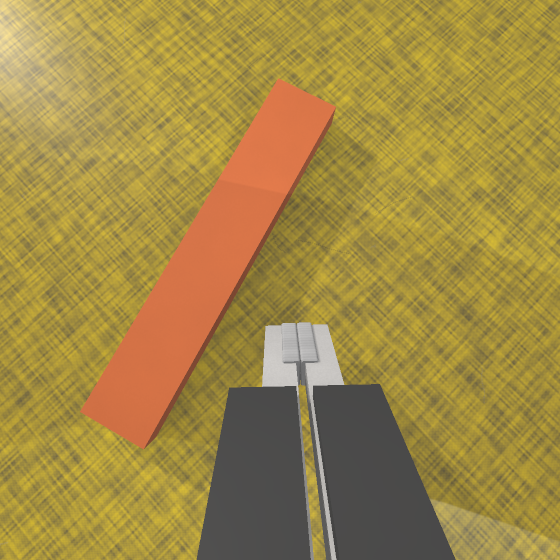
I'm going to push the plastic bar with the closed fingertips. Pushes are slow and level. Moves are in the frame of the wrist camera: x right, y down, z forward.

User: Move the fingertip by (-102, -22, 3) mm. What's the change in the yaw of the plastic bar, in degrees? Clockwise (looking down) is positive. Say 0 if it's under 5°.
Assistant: 38
